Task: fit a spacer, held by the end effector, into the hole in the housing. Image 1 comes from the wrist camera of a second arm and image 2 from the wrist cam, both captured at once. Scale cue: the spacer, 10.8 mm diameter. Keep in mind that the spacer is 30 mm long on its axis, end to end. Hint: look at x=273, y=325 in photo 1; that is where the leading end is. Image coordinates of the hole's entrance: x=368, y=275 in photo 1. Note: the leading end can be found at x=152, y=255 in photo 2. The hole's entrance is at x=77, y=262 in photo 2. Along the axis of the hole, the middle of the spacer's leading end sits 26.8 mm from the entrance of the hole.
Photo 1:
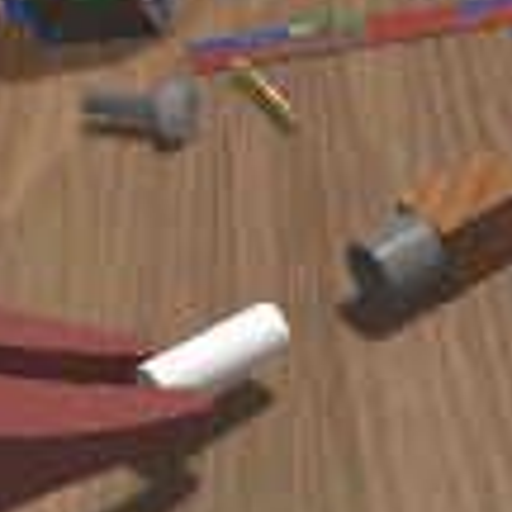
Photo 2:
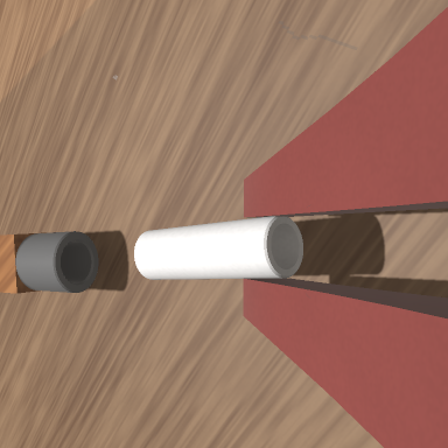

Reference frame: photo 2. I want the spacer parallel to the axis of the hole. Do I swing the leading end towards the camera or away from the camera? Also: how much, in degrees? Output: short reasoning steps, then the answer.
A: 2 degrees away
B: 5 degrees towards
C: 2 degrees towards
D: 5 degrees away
If it were straight, the spacer would be seen about 51° from end-on
It's seen about 46° from end-on
Its tail end leans 51 - 46 = 5° towards the camera, so its leading end points away from the camera
Answer: B
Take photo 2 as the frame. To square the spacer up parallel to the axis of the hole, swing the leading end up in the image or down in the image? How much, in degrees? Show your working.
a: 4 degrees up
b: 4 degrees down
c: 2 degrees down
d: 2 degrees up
Leading end at x=152, y=255
30 mm back along its center line: x=284, y=246
If it were straight, that would be at x=294, y=253
The difference has a component of 6.9 px up in the image
At about 5.85 px/mm, that's 6.9 / 5.85 = 1.2 mm
Its tail end leans asin(1.2 / 30) = 2° that way, so its leading end points down in the image
Answer: d
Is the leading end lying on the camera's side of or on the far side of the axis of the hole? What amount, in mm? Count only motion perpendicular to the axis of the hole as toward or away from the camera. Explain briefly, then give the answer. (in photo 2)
Photo 2: leading end at x=152, y=255, hole at x=77, y=262
Photo 1: leading end at x=273, y=325, hole at x=368, y=275
Let g be the gap along the axis, d the offset away from photo 2's camera, and s the offset downward in photo 2
s ≈ -1.6 mm
In photo 2 it looks 16.1 mm out along the axis: 0.69 g + 0.72 d + 0.01 s = 16.1
In photo 1 it looks -0.8 mm across the axis (down is positive): 0.63 d - 0.77 s = -0.8
Solving: g = 26.7 mm, d = -3.2 mm
Answer: 3.2 mm to the camera's side
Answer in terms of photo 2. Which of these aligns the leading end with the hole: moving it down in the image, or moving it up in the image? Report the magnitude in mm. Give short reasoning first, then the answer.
Leading end at x=152, y=255, hole at x=77, y=262
Gap along the axis ≈ 26.8 mm
Pushed straight in, it lands at x=68, y=256
Its miss has a component of 6.1 px up in the image
Scale that way ≈ 3.85 px/mm
Offset = 6.1 / 3.85 = 1.6 mm
Answer: 1.6 mm down
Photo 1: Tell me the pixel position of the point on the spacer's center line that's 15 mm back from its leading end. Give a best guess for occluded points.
x=214, y=357
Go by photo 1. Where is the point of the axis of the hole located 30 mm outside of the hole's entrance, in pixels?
x=257, y=339
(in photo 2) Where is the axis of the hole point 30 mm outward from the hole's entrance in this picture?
x=174, y=262
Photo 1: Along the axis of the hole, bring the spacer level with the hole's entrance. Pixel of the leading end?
x=373, y=268
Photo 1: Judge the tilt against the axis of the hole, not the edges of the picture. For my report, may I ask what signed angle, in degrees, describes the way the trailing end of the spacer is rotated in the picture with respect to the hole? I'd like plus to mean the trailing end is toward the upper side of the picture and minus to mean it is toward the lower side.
+2°
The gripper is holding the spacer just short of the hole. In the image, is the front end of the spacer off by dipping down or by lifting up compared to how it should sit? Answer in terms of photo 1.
down
